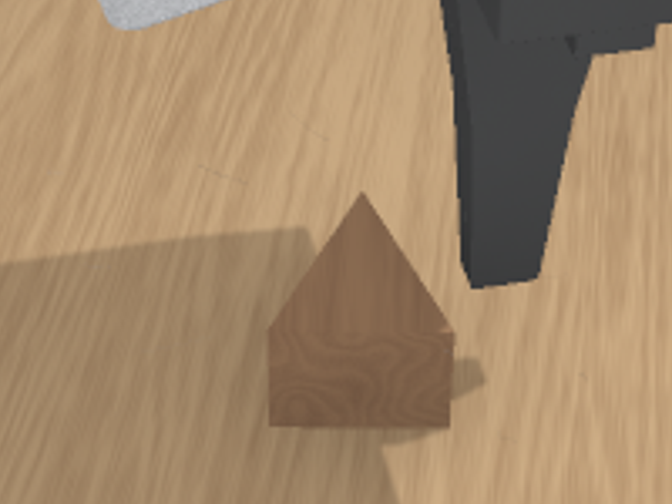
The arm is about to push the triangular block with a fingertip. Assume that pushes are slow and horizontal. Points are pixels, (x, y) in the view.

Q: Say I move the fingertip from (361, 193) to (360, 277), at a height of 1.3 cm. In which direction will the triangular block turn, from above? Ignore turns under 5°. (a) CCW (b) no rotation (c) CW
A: b
